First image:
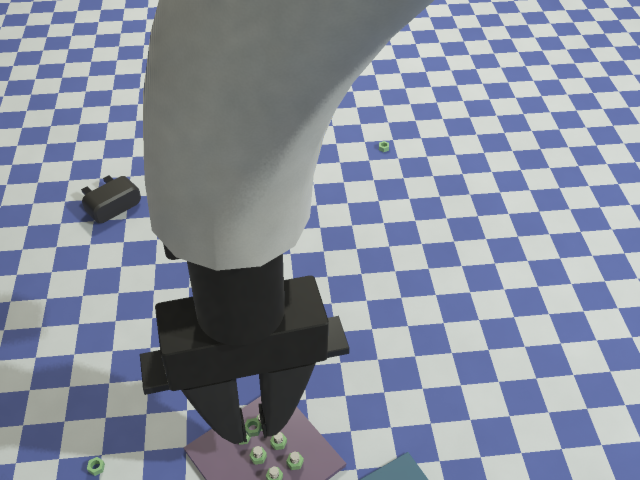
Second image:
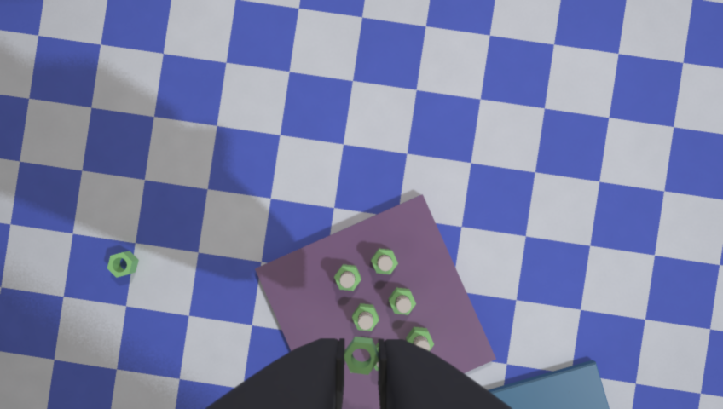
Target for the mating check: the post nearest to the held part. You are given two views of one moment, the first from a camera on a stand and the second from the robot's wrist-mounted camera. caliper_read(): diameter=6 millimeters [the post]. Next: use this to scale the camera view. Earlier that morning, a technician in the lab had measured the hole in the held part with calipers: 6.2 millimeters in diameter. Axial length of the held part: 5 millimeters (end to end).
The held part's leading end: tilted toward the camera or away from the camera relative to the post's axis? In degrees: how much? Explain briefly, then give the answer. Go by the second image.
Leading end at x=361, y=352
10 mm back along its center line: x=360, y=364
If it were straight, that would be at x=361, y=364
The difference has a component of 0.1 px away from the camera
At about 3.38 px/mm, that's 0.1 / 3.38 = 0.0 mm
Its rear end leans asin(0.0 / 10) = 0° that way
Final answer: 0 degrees
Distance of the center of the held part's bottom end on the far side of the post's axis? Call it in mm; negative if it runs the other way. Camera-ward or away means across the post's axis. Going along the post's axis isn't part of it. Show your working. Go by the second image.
The second image: leading end at x=361, y=352, post at x=365, y=322
The first image: leading end at x=253, y=429, post at x=257, y=450
Let g be the gap along the axis, d the offset away from the second image's camera, and s the offset to the right in the second image
s ≈ -1.1 mm
In the second image it looks 9.0 mm out along the axis: 0.29 g + 0.96 d + 0.01 s = 9.0
In the first image it looks 12.5 mm out along the axis: 0.46 g - 0.88 d + 0.06 s = 12.5
Solving: g = 28.7 mm, d = 0.7 mm
Final answer: 0.7
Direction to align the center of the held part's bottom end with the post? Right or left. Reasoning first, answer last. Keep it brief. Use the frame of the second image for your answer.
Leading end at x=361, y=352, post at x=365, y=322
Gap along the axis ≈ 28.6 mm
Pushed straight on, it lands at x=362, y=324
Its miss has a component of 2.8 px left
Scale that way ≈ 2.53 px/mm
Offset = 2.8 / 2.53 = 1.1 mm
Final answer: right
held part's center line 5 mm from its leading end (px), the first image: x=252, y=425
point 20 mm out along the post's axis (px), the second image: x=365, y=340
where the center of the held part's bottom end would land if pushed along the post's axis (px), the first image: x=256, y=451
